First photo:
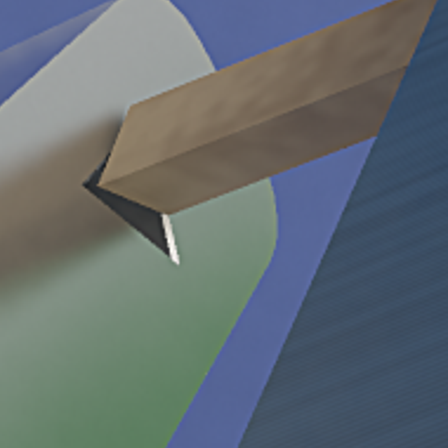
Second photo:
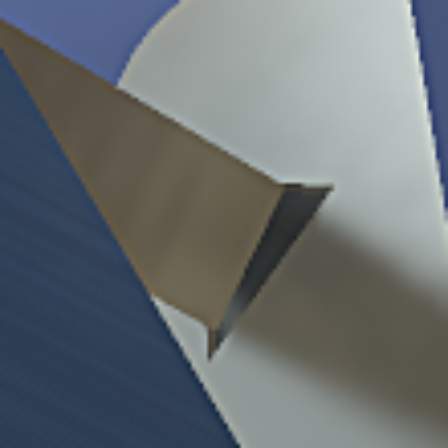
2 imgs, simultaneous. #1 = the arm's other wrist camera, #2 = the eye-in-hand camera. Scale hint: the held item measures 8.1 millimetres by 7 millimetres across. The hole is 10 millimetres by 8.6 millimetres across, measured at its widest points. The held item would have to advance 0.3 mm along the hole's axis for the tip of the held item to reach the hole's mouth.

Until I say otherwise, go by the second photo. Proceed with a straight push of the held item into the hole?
Not yet. Swing the held item's tail end 2.5° to the far side, pivoting on its tip. Twist it 16.2° clockwise, as seen from its tail end. Move the held item 0.7 mm toward the top of the picture and 1.0 mm to the near side. Then slide it straight in.
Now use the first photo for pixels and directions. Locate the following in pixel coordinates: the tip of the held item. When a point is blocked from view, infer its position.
(132, 168)
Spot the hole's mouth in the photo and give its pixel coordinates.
(136, 186)
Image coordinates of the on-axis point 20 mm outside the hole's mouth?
(389, 75)
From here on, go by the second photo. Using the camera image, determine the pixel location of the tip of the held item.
(224, 243)
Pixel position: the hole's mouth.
(245, 240)
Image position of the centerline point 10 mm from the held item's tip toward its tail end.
(80, 161)
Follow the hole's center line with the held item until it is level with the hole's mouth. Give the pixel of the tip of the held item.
(228, 245)
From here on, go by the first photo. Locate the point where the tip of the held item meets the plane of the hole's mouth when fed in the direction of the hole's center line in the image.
(129, 170)
